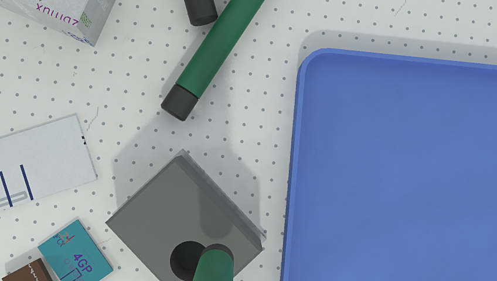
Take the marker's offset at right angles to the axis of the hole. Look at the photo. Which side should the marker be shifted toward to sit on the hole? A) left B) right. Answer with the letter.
A
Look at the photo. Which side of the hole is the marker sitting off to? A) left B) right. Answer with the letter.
B
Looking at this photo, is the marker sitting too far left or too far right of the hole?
It's sitting too far right.
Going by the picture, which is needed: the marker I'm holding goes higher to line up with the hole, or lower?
lower
